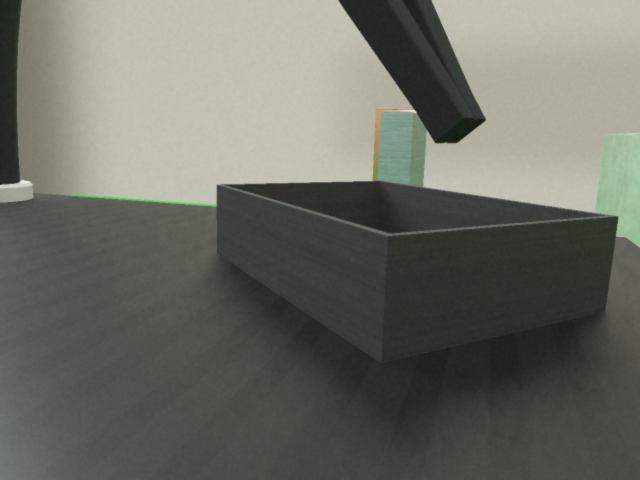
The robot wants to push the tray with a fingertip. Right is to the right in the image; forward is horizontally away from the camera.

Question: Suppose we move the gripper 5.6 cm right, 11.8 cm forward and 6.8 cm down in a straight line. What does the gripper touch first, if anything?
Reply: The tray
